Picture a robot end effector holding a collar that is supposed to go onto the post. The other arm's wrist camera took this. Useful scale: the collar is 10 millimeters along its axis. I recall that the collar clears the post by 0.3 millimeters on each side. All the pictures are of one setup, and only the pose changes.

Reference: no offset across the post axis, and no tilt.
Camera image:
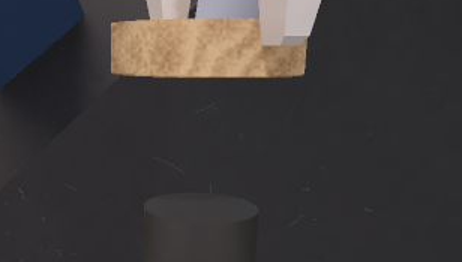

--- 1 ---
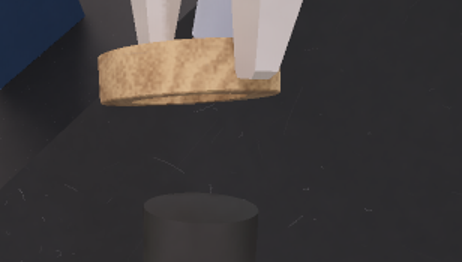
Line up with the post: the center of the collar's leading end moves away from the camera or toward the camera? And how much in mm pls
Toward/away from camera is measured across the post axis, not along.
Toward, 6 mm
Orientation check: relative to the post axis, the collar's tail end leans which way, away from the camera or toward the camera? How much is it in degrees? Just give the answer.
Away, 8 degrees
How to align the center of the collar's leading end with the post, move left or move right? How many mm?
Right, 3 mm
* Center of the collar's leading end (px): (188, 99)
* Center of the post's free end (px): (200, 206)
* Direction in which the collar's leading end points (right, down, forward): [0.05, 1.00, 0.07]

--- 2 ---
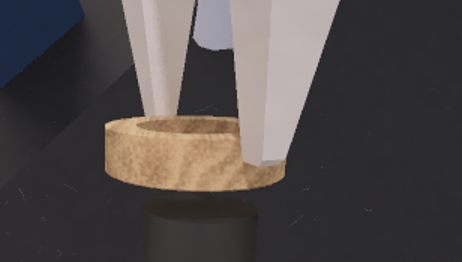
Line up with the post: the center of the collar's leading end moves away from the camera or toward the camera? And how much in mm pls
Toward, 3 mm
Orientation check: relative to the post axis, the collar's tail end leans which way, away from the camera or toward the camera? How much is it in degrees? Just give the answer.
0 degrees
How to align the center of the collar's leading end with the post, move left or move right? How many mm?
Right, 2 mm
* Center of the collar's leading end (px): (192, 170)
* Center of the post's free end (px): (200, 206)
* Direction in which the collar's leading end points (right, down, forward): [0.00, 0.98, 0.22]

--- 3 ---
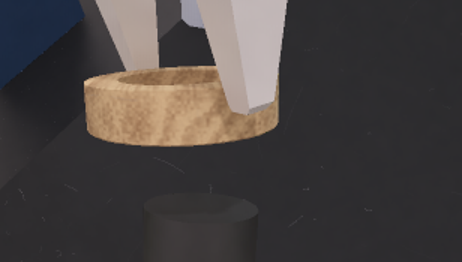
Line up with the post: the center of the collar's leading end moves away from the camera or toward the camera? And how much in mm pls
Away, 2 mm
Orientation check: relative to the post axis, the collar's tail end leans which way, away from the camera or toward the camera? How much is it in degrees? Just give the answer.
Toward, 4 degrees
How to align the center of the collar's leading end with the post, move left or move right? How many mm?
Right, 5 mm
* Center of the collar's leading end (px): (180, 124)
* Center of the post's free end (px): (200, 206)
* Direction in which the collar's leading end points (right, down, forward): [0.06, 0.96, 0.28]

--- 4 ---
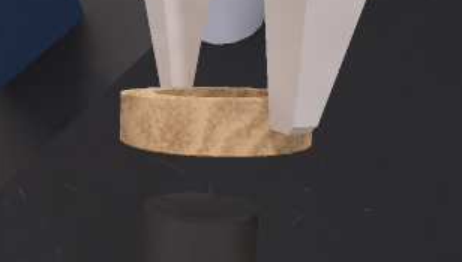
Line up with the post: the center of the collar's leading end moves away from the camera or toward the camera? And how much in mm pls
Away, 1 mm
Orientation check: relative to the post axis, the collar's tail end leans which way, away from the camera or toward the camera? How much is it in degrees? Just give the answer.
0 degrees
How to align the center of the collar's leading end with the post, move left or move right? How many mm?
Left, 2 mm
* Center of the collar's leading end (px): (213, 140)
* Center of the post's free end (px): (200, 206)
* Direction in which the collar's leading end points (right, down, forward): [0.00, 0.98, 0.22]

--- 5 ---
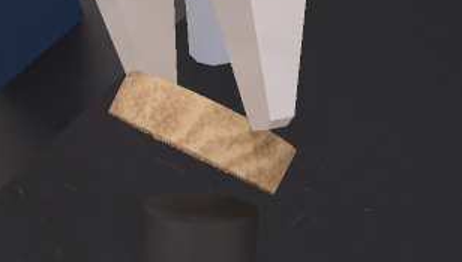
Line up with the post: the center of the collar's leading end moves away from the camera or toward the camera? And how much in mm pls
0 mm
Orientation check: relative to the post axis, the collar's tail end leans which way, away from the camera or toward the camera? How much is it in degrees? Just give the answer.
Away, 12 degrees
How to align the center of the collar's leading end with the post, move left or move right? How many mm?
Right, 3 mm
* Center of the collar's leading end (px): (189, 153)
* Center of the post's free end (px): (200, 206)
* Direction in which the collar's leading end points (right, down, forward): [-0.44, 0.89, 0.07]

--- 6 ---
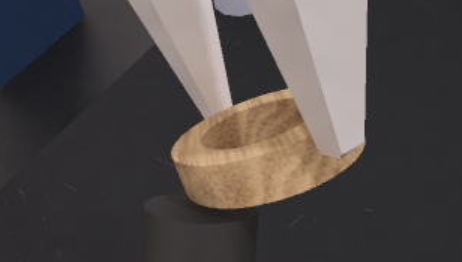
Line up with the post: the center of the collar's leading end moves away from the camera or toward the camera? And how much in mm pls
Toward, 6 mm
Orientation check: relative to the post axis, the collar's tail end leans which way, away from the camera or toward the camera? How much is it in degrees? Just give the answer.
Toward, 11 degrees
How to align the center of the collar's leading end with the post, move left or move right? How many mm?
Left, 15 mm
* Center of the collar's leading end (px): (270, 163)
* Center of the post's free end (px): (200, 206)
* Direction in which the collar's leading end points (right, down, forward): [0.38, 0.87, 0.30]

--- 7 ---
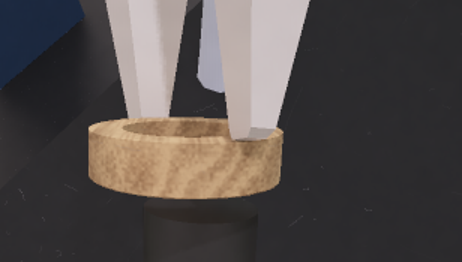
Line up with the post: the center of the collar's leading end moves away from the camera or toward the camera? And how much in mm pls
Away, 4 mm
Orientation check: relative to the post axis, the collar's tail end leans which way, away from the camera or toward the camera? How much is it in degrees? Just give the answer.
0 degrees
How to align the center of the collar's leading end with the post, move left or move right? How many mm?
Right, 4 mm
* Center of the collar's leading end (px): (182, 175)
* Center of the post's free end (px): (200, 206)
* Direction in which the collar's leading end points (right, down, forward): [0.00, 0.98, 0.22]
